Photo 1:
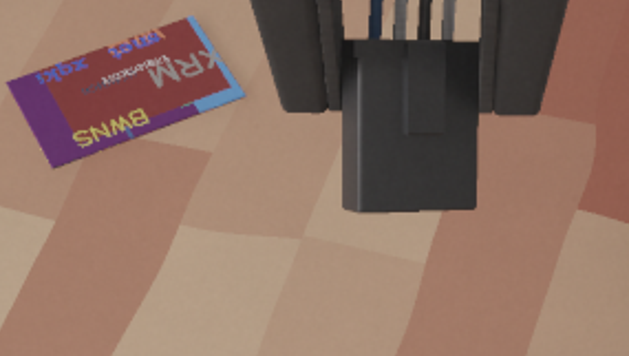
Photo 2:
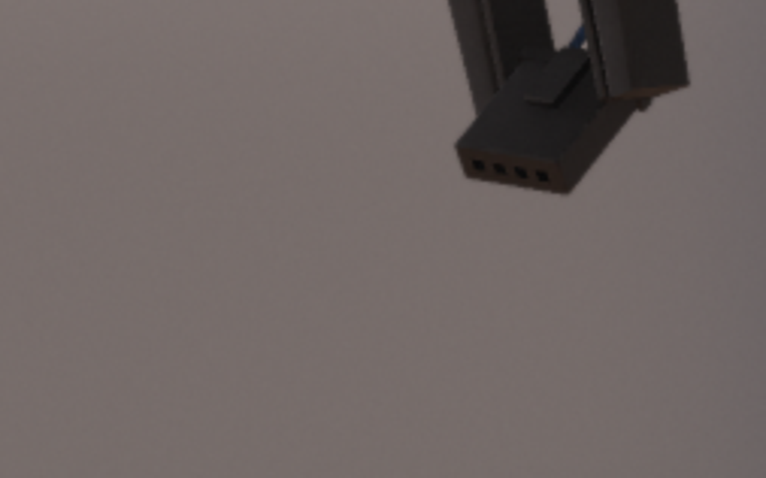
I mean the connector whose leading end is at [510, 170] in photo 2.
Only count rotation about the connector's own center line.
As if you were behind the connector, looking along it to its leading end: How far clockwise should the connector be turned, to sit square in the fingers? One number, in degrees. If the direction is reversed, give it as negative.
26

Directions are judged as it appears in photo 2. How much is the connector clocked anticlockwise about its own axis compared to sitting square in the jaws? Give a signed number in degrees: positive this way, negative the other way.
-26

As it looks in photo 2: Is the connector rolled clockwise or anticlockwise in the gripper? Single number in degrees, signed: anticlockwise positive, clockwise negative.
-26

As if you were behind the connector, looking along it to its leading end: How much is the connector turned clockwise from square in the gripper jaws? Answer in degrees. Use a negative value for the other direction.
-26
